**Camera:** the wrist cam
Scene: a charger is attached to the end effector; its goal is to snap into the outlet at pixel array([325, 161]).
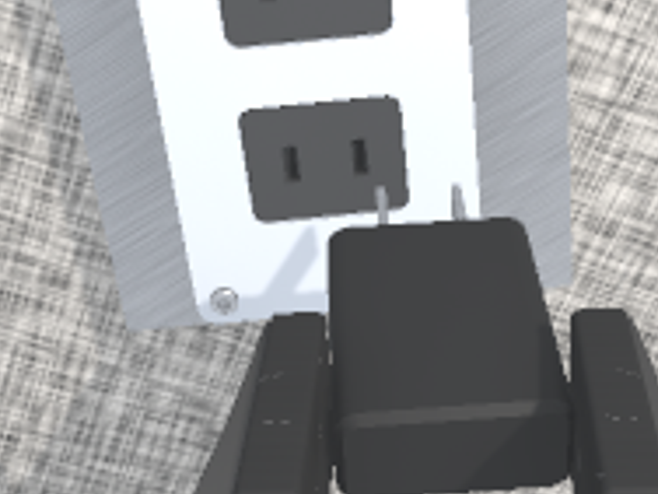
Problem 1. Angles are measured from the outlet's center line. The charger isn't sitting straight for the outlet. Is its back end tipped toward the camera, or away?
Away
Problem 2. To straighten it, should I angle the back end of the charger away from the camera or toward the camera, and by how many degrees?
Toward the camera, 5 degrees
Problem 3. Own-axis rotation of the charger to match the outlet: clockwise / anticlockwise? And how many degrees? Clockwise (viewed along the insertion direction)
Anticlockwise, 3°
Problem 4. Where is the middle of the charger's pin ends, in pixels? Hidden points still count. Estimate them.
(418, 200)
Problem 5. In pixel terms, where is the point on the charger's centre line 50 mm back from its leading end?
(447, 396)
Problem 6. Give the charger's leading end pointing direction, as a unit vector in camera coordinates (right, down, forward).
[-0.08, -0.54, 0.84]
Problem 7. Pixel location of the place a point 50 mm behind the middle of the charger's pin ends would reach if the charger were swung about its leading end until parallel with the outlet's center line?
(444, 372)
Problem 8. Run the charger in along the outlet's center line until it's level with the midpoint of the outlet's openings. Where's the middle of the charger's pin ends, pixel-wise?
(410, 151)
